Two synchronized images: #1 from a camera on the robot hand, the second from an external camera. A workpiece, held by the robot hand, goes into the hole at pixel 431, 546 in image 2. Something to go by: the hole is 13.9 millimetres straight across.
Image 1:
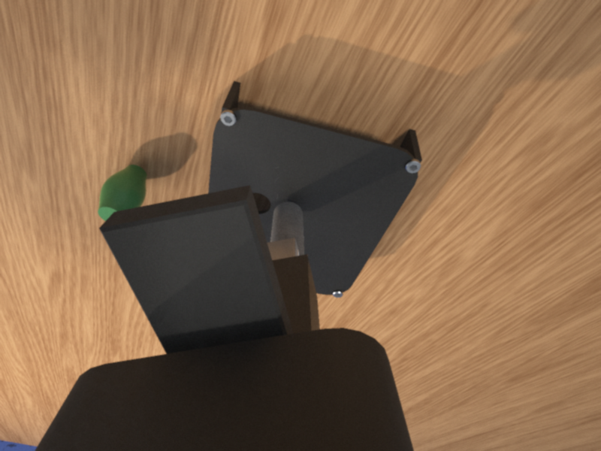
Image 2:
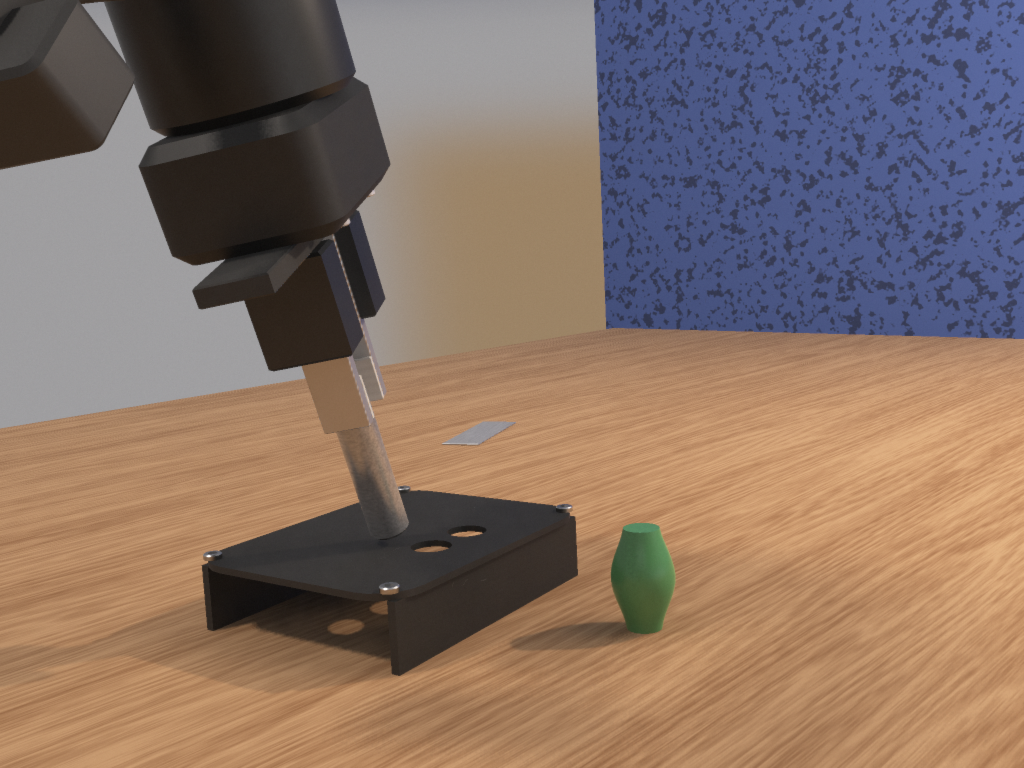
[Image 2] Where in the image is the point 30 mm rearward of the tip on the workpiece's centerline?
(365, 454)
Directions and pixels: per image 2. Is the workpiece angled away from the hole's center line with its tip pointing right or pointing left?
right
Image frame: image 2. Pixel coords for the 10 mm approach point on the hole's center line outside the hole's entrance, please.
(429, 517)
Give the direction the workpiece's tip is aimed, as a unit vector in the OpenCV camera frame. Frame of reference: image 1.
[-0.01, -0.49, 0.87]
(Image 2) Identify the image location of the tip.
(390, 531)
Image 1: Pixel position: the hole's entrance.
(256, 203)
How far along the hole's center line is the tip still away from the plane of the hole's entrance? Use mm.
4.0 mm
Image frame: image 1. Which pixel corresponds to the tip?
(288, 213)
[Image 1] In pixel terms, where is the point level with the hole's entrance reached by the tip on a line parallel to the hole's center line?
(289, 207)
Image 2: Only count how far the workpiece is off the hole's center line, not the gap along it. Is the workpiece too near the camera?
No
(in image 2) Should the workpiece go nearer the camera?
Yes
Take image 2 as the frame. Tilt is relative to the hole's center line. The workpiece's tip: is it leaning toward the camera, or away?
away
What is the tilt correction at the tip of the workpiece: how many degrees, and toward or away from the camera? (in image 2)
13° toward the camera
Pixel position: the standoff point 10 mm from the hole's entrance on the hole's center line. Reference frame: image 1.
(252, 218)
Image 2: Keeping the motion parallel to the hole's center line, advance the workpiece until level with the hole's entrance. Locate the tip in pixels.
(391, 542)
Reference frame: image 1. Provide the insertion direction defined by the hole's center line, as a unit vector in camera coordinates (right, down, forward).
[0.09, -0.72, 0.69]
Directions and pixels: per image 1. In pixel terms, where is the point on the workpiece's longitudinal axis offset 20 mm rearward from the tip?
(287, 235)
